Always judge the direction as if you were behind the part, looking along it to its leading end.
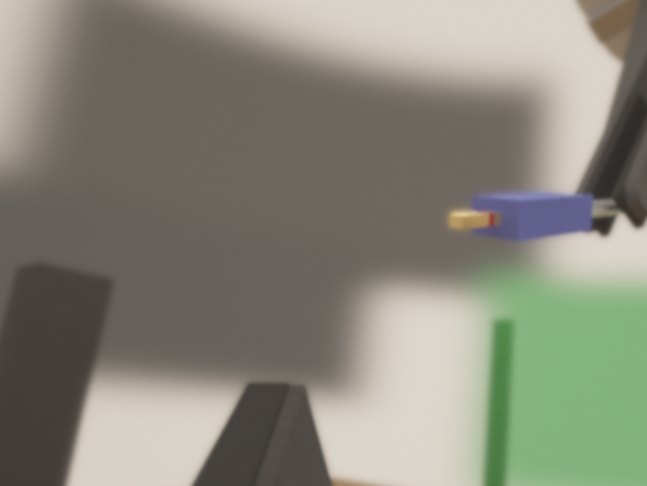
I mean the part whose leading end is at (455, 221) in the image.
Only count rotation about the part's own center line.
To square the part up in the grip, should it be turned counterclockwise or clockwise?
Clockwise
